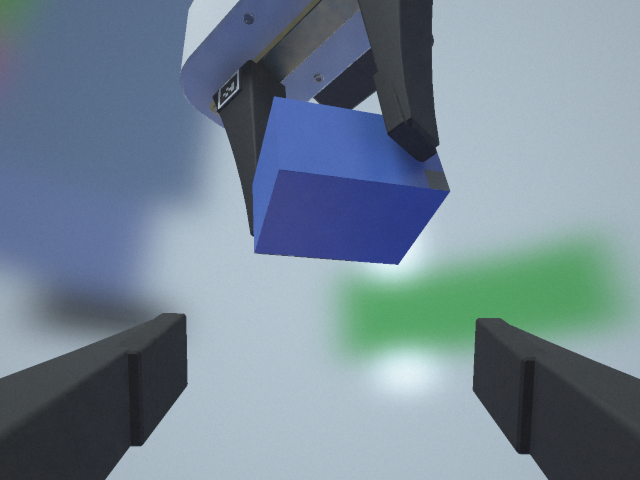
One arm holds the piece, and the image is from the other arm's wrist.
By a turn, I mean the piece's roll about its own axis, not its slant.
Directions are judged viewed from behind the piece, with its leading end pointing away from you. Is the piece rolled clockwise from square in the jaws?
yes
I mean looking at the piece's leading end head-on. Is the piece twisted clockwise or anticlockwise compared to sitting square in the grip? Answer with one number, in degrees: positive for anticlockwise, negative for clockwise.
+30.7
